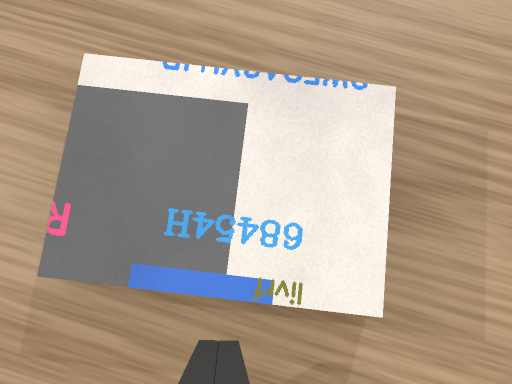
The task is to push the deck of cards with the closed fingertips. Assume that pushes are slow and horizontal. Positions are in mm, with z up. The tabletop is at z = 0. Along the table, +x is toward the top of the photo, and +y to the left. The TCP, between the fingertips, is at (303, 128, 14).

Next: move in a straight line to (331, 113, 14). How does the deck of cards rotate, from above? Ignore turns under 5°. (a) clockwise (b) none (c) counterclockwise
c

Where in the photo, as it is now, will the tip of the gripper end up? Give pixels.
(272, 261)

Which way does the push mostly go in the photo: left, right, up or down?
up

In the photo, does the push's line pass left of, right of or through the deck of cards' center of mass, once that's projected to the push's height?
Right of it
